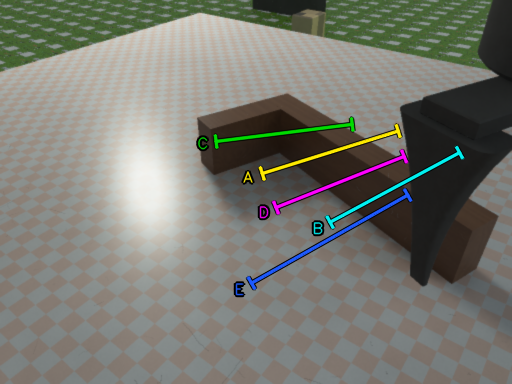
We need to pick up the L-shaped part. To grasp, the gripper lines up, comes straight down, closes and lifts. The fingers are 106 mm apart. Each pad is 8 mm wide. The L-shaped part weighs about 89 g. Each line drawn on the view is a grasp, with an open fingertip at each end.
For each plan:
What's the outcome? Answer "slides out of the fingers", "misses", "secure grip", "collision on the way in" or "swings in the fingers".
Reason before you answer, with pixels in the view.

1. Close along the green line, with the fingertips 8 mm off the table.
Open fingertips: (216, 141) and (352, 124)
Way in: clear.
The fingers overlap it by 26 mm from their tips.
They meet a corner or a slope.
That's too steep for friction to hold.
Answer: slides out of the fingers
